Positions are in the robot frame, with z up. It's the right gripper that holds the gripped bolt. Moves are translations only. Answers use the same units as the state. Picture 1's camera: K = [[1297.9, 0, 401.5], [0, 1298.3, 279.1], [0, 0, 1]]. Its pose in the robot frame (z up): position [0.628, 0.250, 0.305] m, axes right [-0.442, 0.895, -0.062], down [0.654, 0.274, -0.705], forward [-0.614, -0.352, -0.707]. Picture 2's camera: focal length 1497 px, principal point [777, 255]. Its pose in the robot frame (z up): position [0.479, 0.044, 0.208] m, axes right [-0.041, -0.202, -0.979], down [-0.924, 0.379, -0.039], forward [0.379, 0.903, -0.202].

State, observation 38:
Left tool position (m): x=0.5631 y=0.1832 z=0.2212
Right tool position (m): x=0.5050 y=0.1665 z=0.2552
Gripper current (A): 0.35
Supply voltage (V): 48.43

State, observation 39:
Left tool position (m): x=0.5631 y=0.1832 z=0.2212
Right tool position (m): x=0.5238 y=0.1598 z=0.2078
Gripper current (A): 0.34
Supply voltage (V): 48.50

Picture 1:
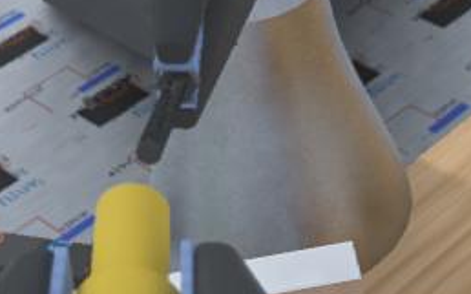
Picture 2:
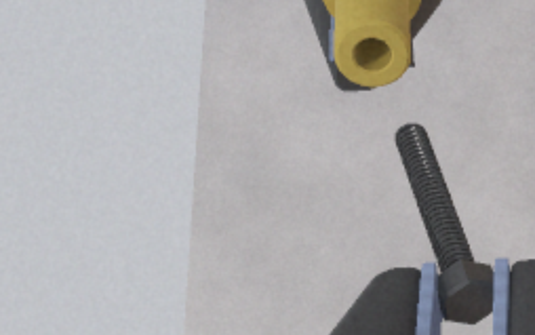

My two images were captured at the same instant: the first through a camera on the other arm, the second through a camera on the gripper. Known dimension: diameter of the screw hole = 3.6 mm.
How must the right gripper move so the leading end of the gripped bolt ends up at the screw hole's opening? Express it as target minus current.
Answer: x=0.0123 y=0.0076 z=0.0043
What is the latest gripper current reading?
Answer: 0.34 A
